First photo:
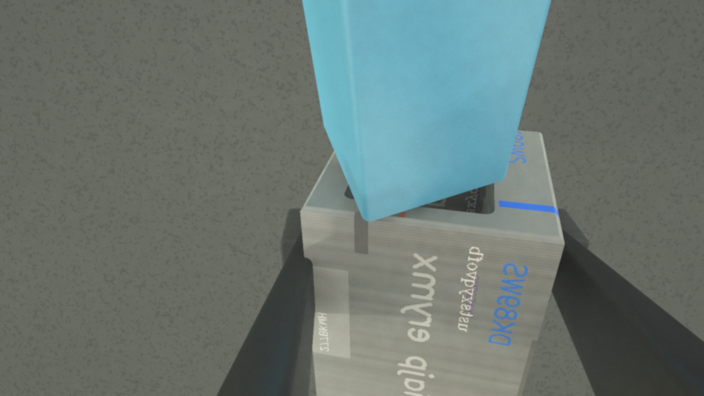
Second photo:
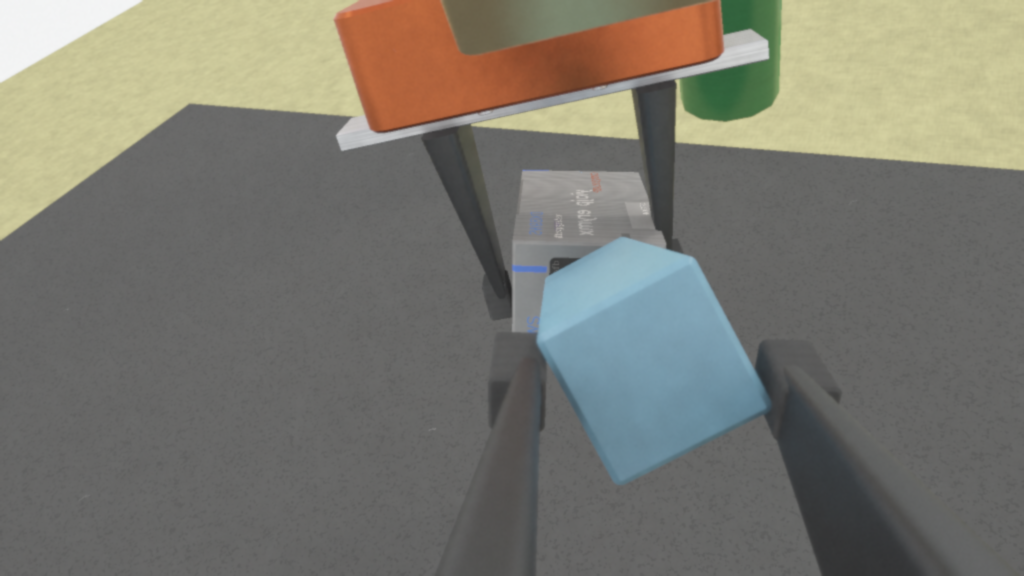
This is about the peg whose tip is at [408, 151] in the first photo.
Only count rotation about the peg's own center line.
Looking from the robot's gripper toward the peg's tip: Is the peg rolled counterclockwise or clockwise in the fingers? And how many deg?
Counterclockwise, 30 degrees

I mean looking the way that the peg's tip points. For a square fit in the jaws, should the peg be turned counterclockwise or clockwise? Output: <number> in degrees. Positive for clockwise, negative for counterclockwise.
30

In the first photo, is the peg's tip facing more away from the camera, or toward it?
Away

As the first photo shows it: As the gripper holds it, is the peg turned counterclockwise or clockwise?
Counterclockwise

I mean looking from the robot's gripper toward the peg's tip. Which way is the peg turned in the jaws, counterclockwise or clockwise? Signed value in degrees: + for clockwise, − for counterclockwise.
-30
